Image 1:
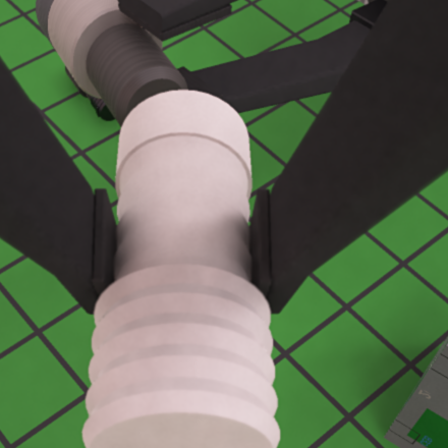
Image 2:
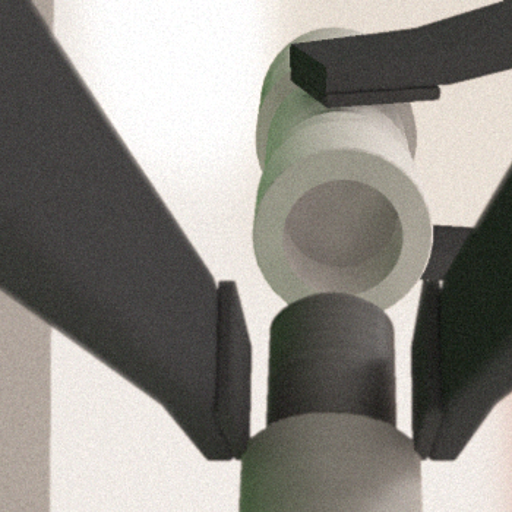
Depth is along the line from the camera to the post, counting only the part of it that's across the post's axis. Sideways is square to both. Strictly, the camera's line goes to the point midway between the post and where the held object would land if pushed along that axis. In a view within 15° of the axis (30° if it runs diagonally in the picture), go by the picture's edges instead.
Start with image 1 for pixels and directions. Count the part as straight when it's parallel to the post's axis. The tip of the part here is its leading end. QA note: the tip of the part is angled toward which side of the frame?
Right

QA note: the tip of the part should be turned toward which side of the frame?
Left

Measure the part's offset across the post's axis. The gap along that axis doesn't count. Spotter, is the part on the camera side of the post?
Yes

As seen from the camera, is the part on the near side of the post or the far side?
near

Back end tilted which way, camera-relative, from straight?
Toward the camera.
